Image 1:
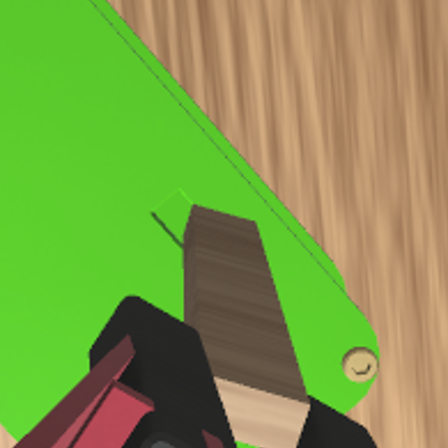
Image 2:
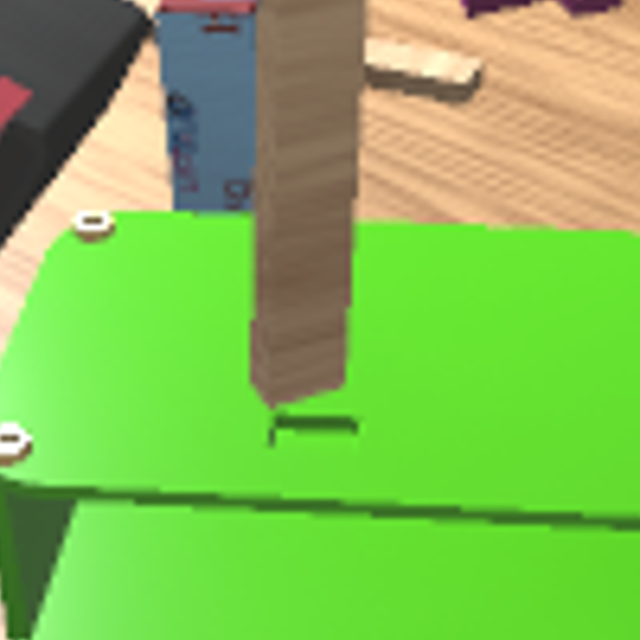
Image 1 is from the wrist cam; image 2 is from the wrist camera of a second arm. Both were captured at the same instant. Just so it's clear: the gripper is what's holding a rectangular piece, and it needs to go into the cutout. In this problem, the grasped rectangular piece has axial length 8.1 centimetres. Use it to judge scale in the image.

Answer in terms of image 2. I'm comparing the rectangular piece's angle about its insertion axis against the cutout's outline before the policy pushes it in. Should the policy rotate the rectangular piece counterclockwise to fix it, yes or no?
No.
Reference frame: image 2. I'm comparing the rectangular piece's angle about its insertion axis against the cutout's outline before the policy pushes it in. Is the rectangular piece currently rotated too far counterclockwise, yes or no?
Yes.
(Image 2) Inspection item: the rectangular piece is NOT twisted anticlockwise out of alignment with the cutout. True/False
False
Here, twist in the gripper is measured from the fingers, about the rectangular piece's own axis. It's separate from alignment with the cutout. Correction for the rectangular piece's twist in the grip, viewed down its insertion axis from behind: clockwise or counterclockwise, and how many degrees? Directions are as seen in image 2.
Clockwise 16°
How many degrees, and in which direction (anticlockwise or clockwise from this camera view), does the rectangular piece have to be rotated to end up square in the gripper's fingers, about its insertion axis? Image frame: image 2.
16°, clockwise
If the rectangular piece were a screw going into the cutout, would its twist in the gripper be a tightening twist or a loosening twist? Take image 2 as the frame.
It would be a loosening twist of 16 degrees.
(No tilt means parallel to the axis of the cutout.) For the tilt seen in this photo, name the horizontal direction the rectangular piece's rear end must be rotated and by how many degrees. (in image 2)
Left, 4°
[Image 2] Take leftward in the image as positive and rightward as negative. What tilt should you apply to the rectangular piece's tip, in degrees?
-4°
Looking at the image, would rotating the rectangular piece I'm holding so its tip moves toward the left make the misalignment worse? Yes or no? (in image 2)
Yes
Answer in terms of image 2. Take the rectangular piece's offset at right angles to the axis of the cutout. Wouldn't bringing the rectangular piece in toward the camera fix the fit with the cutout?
No
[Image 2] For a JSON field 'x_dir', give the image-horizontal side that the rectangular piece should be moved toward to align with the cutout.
right
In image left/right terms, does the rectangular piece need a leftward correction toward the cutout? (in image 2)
No
